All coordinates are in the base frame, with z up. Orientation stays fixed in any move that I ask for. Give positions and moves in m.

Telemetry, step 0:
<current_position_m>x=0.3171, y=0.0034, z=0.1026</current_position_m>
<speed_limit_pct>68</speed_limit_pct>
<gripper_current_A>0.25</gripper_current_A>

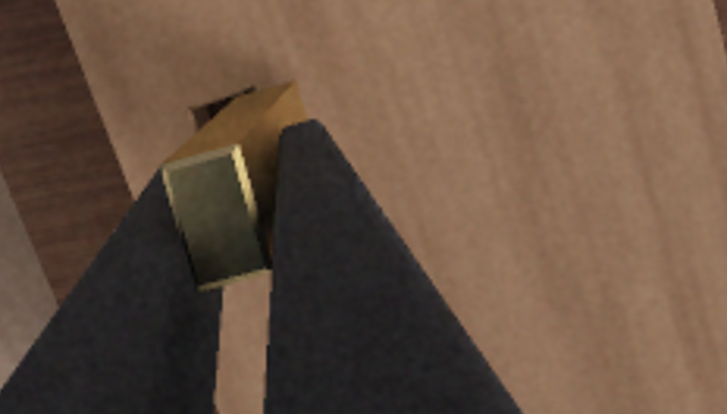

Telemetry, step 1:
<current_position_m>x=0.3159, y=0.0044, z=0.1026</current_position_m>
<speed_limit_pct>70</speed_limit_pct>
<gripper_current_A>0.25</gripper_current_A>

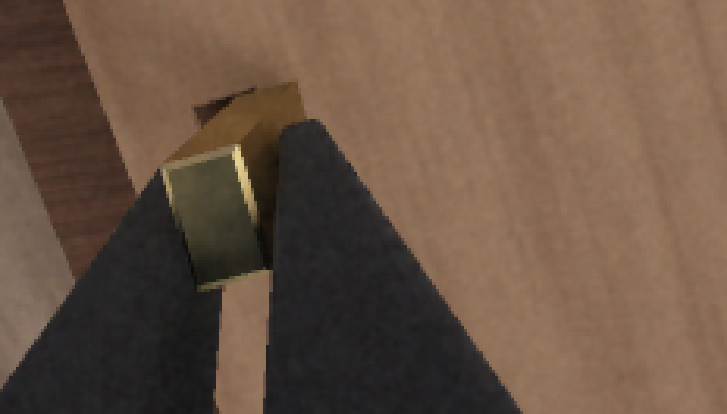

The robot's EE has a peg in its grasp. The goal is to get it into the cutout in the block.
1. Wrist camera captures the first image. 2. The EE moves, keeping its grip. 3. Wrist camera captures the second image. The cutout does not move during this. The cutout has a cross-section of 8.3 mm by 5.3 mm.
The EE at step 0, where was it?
x=0.3171, y=0.0034, z=0.1026
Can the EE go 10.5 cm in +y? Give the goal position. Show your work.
Now at x=0.3159, y=0.0044, z=0.1026
Move by x=0.0000, y=0.1050, z=0.0000
x: 0.3159 + 0.0000 = 0.3159
y: 0.0044 + 0.1050 = 0.1094
z: 0.1026 + 0.0000 = 0.1026
Final answer: x=0.3159, y=0.1094, z=0.1026
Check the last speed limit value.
70%
